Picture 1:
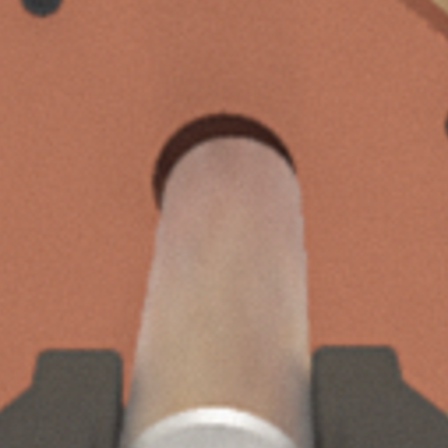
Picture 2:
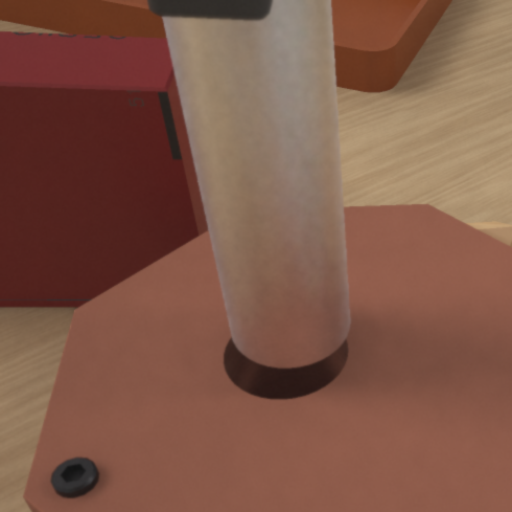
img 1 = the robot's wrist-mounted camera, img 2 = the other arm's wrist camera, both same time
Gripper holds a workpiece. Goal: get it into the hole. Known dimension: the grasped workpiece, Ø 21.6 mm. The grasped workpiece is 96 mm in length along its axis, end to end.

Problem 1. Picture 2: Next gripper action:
Shift the workpiece 1.6 mm to the left and 1.0 mm nearer to the camera. Then push it straight in.
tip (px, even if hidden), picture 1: (232, 202)
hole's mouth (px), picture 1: (224, 183)
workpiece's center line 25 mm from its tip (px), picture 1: (228, 260)
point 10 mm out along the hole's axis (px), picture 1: (224, 204)
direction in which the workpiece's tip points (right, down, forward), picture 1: [0.05, -0.42, 0.91]
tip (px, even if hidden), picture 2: (292, 327)
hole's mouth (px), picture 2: (286, 352)
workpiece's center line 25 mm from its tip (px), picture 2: (277, 223)
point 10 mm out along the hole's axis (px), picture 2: (281, 315)
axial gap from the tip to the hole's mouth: 5.4 mm
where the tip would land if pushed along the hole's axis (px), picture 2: (294, 347)
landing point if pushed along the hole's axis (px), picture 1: (232, 191)
